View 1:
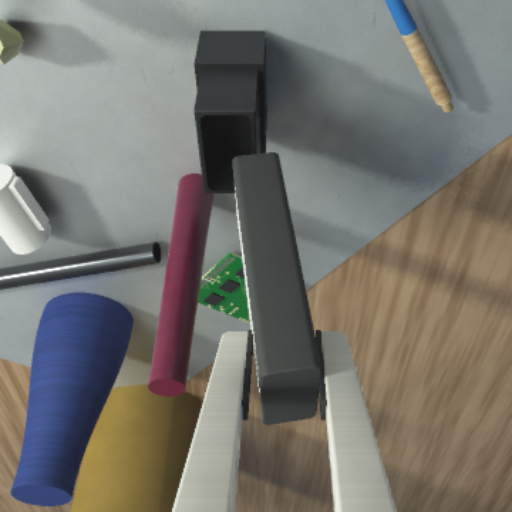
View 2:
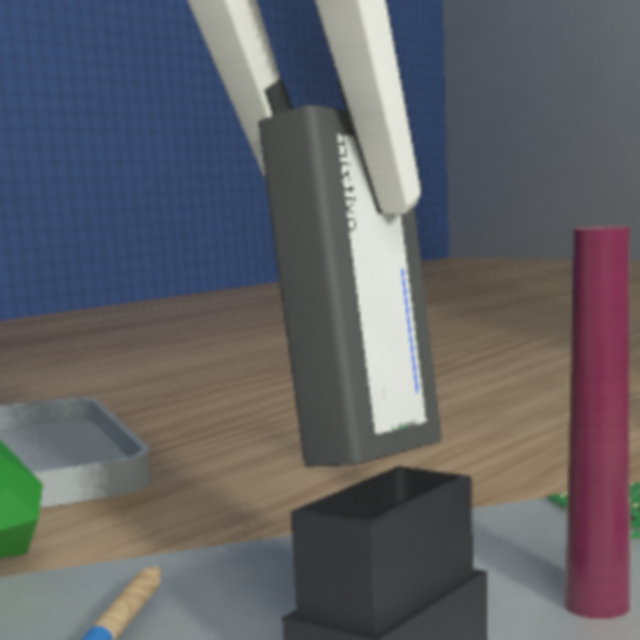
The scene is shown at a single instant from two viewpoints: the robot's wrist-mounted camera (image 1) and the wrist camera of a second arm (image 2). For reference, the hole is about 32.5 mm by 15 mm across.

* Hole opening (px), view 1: (228, 155)
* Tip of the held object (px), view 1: (256, 187)
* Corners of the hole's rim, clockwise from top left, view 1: (199, 115), (250, 115), (253, 191), (208, 191)
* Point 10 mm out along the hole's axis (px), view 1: (225, 178)
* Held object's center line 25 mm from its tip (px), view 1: (267, 253)
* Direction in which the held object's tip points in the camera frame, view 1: [-0.15, -0.70, 0.69]
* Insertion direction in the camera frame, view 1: [0.00, -0.66, 0.75]
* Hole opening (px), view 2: (384, 491)
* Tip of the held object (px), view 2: (376, 453)
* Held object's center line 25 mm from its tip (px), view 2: (360, 330)
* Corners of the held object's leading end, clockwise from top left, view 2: (299, 468), (391, 444), (446, 440), (357, 465)
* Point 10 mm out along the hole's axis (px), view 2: (382, 441)
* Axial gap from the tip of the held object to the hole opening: 4.2 mm
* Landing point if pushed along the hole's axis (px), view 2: (376, 473)
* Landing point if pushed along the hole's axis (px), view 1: (257, 177)
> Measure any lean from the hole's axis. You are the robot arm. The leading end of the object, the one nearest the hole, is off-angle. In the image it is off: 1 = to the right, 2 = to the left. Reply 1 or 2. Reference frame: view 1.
2
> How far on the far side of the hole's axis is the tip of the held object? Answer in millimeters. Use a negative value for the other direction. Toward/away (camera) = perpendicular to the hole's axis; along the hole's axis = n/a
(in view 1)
9.0
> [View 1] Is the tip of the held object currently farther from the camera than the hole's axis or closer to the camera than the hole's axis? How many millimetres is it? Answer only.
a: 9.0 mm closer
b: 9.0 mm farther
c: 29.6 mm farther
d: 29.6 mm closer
b
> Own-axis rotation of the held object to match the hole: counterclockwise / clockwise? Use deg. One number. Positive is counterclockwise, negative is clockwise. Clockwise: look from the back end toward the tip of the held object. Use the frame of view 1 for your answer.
0
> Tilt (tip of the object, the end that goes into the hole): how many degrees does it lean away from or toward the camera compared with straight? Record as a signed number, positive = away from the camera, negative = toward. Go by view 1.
-3°
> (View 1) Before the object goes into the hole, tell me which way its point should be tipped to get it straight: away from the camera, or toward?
Away
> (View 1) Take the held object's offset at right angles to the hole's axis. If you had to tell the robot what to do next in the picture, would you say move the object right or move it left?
I'd say move it left.
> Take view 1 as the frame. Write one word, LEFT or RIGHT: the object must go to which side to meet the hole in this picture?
LEFT
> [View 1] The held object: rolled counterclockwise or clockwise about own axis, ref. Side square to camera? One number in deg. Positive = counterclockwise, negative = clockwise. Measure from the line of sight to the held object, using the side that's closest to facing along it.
-4
